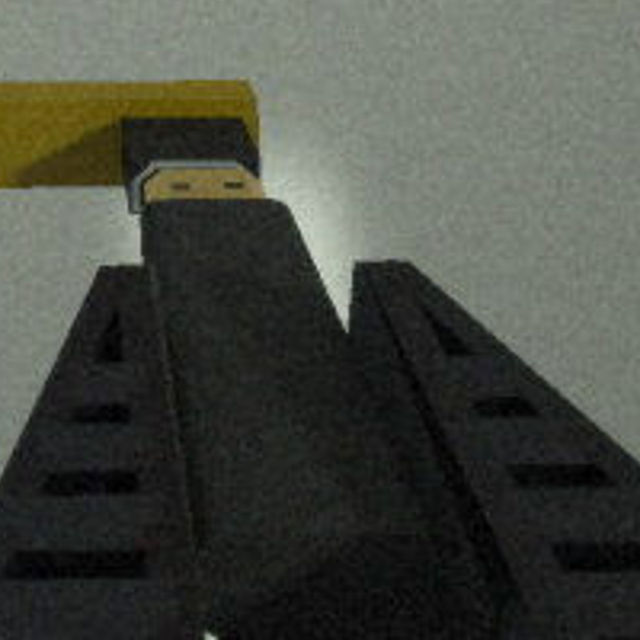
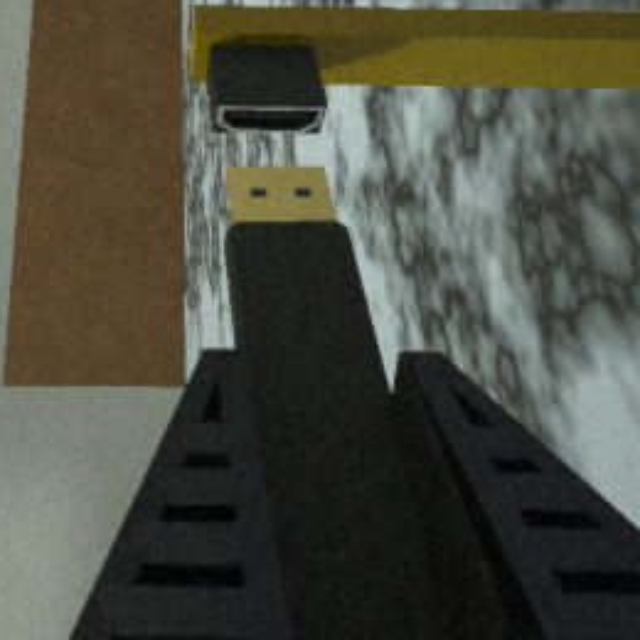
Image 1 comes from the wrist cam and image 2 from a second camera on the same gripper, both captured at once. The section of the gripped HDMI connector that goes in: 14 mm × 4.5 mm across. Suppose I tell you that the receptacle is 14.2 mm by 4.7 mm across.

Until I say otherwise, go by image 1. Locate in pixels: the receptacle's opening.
(195, 187)
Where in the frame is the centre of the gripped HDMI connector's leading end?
(202, 187)
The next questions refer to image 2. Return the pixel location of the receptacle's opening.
(269, 120)
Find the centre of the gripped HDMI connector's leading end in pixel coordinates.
(273, 174)
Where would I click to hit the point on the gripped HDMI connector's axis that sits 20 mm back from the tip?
(300, 321)
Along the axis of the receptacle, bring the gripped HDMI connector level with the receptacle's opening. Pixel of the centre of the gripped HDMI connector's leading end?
(267, 134)
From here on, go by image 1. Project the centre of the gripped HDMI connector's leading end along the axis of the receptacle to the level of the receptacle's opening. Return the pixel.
(193, 159)
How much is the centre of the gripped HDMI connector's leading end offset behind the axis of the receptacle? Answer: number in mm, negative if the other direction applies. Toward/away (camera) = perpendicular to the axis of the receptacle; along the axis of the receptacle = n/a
-3.3
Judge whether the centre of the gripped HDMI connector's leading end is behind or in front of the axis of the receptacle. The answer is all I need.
in front
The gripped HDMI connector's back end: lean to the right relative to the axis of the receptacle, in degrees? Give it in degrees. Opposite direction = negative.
-1
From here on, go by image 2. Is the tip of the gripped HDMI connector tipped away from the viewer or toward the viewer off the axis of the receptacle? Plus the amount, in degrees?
0°
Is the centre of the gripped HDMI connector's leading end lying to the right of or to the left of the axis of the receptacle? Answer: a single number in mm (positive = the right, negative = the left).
-0.7
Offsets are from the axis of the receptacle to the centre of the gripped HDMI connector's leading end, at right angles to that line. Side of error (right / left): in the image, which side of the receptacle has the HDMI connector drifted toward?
Left
